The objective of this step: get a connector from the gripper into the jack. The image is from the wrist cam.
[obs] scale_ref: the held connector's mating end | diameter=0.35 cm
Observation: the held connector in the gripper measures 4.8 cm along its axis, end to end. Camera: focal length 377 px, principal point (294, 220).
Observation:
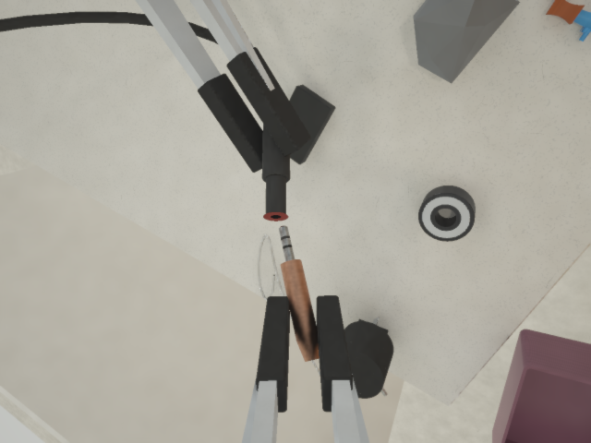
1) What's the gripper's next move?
Swing the connector's tail end 11.8° left, pivoting on its tip. Shift the connector 2.6 mm left and 2.8 mm towards the camera. Then push it straight in.

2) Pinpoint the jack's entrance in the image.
(275, 216)

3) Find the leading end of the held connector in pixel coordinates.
(282, 226)

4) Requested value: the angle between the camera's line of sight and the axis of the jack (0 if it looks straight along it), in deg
69.1°

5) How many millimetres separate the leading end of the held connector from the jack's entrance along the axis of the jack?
2.9 mm

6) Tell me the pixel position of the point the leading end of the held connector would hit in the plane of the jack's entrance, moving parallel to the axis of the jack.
(282, 219)

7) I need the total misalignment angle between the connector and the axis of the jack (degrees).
11.8°
